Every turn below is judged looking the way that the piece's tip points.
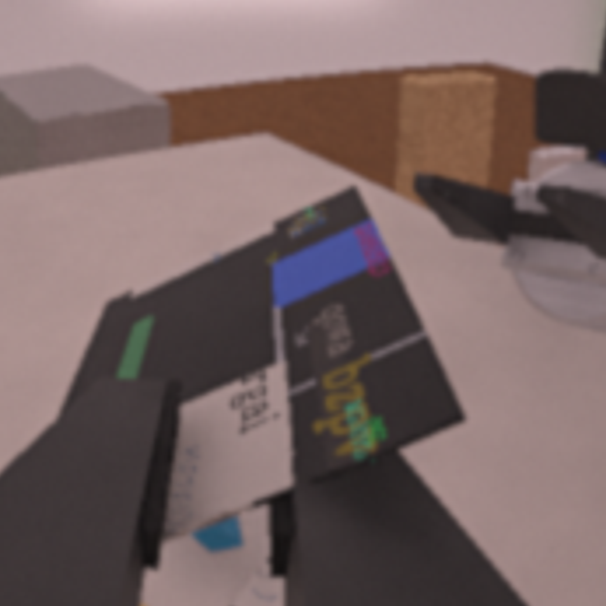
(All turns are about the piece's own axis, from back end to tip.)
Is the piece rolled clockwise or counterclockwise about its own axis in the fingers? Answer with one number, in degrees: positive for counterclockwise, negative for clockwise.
+30
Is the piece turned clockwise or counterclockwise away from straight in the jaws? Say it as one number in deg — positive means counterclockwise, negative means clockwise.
+30
